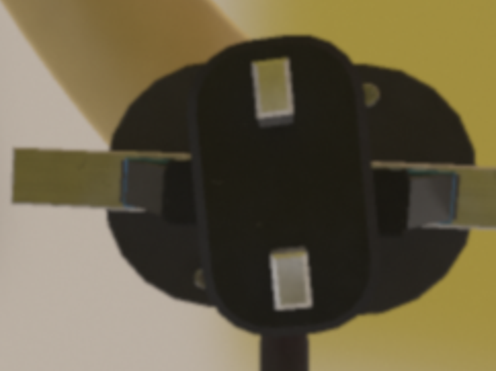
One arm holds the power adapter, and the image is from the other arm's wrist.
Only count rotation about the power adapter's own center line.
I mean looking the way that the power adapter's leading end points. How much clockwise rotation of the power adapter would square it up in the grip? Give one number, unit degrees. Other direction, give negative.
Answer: -9
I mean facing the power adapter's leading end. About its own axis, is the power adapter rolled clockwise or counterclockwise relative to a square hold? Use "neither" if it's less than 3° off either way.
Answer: counterclockwise
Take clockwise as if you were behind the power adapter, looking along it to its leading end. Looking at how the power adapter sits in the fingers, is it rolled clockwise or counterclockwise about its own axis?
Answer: clockwise
